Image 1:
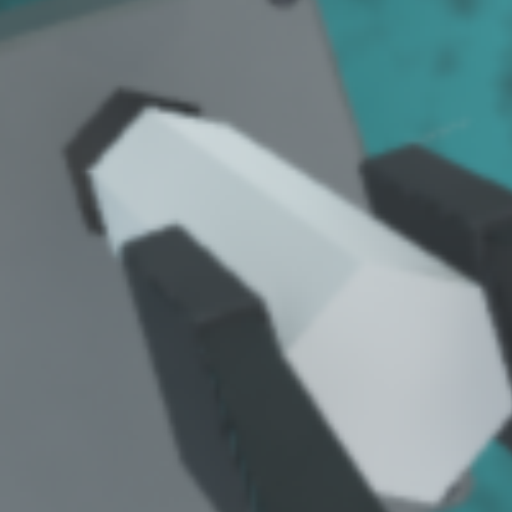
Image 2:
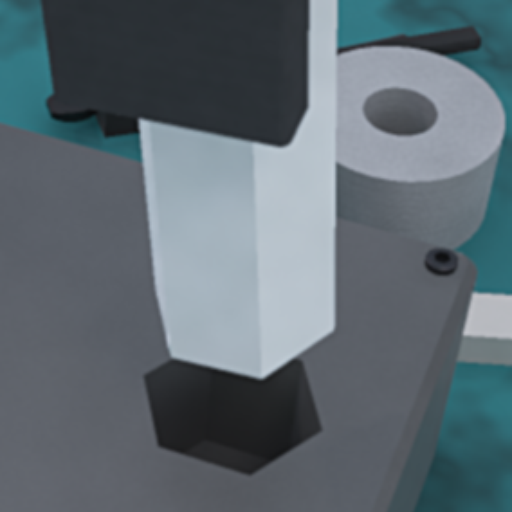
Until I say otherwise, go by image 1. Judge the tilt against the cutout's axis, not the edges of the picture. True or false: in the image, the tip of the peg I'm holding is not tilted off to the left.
False
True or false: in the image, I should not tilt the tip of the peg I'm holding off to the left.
True
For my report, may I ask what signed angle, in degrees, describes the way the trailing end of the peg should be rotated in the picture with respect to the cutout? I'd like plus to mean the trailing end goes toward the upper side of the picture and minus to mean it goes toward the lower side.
+4°
